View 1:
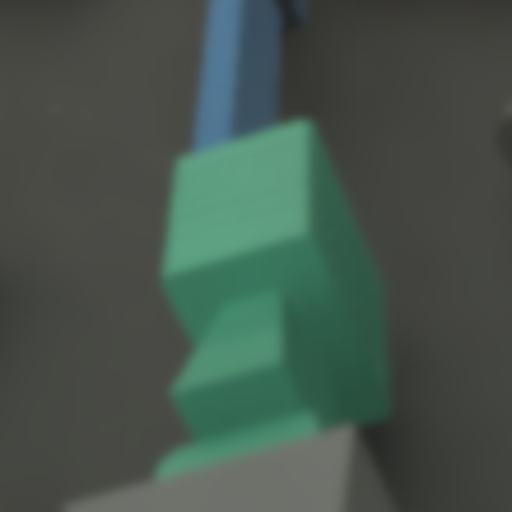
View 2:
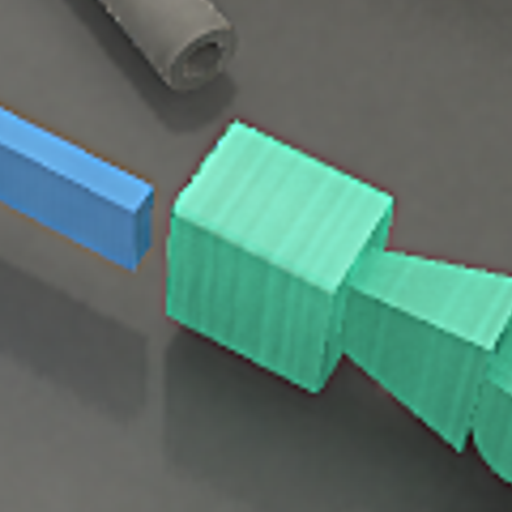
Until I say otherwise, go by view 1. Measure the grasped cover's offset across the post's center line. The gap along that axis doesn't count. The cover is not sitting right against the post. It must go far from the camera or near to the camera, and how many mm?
Far from the camera, by 1 mm.
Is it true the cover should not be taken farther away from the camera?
No
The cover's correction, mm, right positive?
-5 mm
